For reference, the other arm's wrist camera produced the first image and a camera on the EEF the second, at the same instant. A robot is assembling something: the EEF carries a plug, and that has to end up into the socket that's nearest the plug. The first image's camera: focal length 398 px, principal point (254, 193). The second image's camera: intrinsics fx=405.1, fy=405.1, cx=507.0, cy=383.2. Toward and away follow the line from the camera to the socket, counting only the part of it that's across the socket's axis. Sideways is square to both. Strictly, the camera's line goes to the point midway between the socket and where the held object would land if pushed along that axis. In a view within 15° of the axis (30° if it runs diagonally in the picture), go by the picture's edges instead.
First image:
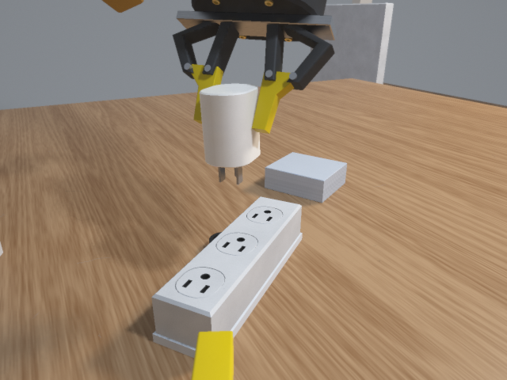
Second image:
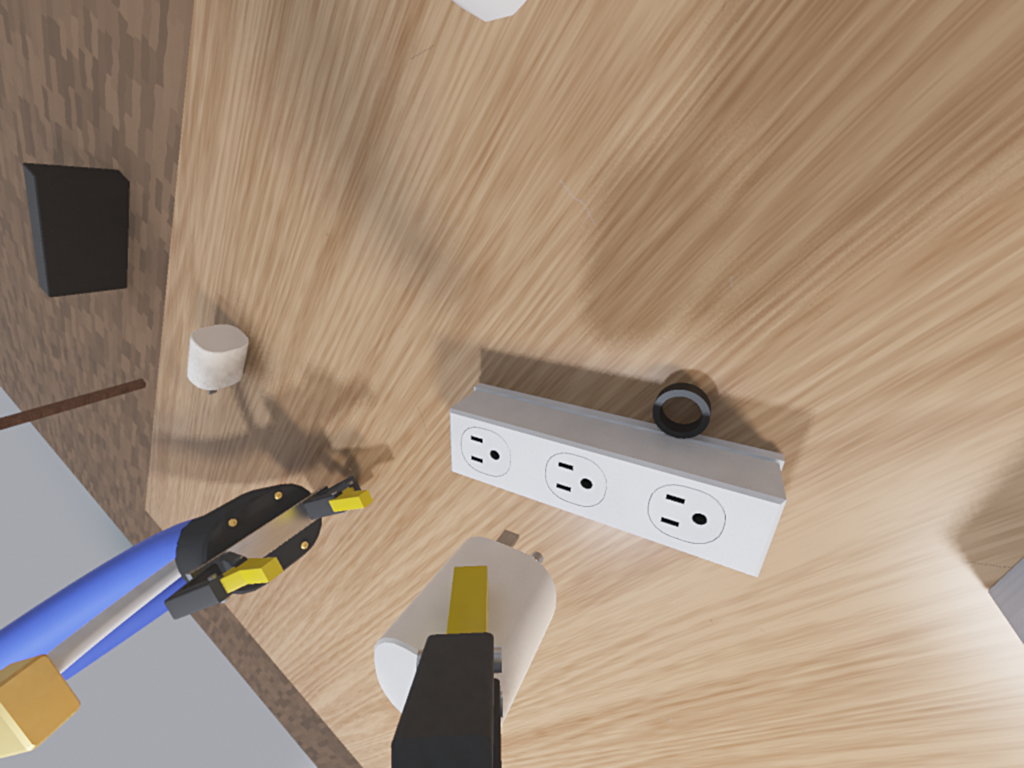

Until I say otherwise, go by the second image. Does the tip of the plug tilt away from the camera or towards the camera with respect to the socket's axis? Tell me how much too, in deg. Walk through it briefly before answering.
If it were straight, the plug would be seen about 50° from end-on
It's seen about 48° from end-on
Its tail end leans 50 - 48 = 2° towards the camera, so its tip points away from the camera
=> 2° away
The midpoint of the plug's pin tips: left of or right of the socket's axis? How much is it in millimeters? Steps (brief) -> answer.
Tip at (524, 550), socket at (574, 480)
Gap along the axis ≈ 51.7 mm
Pushed straight in, it lands at (568, 478)
Its miss has a component of 5.9 px left
Scale that way ≈ 2.12 px/mm
Offset = 5.9 / 2.12 = 2.8 mm
=> 2.8 mm left
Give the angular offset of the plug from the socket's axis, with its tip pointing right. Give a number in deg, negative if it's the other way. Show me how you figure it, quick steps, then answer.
Tip at (524, 550)
20 mm back along its center line: (499, 588)
If it were straight, that would be at (499, 590)
The difference has a component of 1.2 px left
At about 3.02 px/mm, that's 1.2 / 3.02 = 0.4 mm
Its tail end leans asin(0.4 / 20) = 1° that way, so its tip points right
=> 1
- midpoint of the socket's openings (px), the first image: (237, 243)
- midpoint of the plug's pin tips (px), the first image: (234, 179)
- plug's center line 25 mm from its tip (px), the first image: (232, 143)
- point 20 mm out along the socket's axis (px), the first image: (236, 219)
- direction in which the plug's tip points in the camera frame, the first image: [0.03, 0.91, 0.41]
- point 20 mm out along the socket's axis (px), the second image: (560, 504)
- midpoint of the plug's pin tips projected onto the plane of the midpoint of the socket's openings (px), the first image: (235, 245)
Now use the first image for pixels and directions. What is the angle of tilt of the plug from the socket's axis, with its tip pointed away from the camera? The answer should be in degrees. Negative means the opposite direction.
-1
